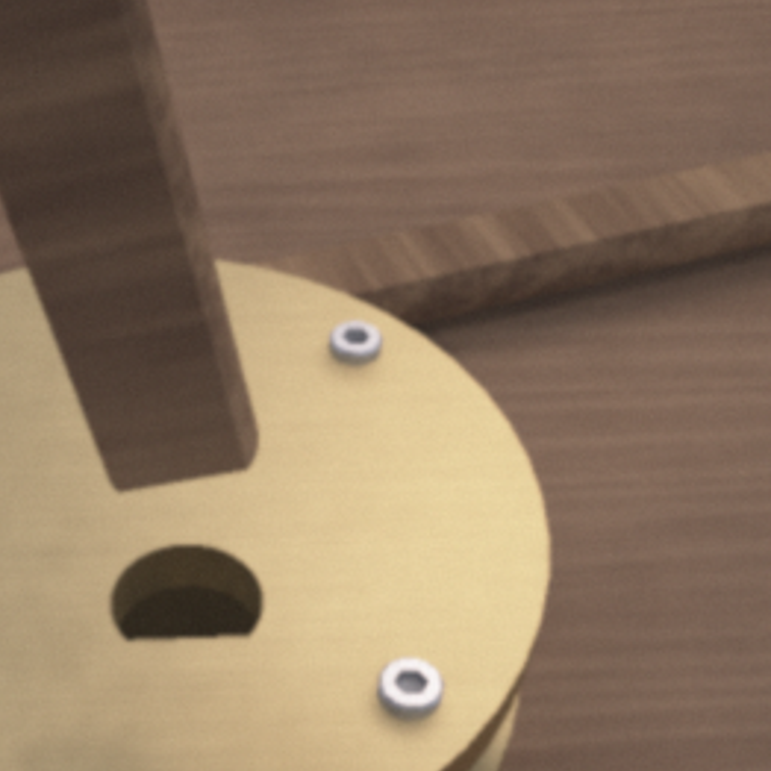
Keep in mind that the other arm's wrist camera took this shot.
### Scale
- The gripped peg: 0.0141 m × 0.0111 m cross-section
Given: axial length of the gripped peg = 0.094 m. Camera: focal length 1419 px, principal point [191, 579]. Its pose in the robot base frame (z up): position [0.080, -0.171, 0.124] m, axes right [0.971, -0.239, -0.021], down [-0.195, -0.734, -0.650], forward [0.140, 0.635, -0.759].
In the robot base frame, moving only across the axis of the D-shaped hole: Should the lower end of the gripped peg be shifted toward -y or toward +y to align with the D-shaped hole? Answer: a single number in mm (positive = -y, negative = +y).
-3.6
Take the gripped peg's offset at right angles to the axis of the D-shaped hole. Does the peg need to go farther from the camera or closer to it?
Farther from the camera, by 3.7 mm.
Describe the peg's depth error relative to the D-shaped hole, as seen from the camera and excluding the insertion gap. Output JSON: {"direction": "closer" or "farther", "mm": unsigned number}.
{"direction": "closer", "mm": 3.7}
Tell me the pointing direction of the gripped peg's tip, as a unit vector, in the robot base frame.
[0.20, -0.03, -0.98]
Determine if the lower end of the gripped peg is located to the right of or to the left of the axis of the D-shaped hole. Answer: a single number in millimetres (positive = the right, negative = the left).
0.0
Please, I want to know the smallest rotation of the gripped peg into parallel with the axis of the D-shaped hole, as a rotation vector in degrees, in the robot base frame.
[2, 11, 0]
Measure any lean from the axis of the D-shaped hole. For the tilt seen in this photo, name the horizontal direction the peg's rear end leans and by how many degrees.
Left, 11°
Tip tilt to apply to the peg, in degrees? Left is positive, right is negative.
+11°
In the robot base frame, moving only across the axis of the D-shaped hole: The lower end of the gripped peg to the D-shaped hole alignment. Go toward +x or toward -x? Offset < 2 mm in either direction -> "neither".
neither
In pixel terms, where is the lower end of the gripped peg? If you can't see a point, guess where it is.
[181, 449]
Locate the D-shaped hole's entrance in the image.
[186, 601]
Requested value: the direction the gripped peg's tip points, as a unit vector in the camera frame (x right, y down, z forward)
[0.22, 0.62, 0.75]
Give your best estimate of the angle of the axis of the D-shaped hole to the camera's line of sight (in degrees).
40 degrees
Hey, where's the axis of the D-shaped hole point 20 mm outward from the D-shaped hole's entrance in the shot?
[181, 464]
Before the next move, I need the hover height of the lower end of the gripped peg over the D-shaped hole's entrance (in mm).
25.5 mm
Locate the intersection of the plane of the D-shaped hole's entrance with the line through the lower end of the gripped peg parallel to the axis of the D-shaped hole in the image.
[188, 628]
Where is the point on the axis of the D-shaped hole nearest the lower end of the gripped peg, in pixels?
[180, 420]
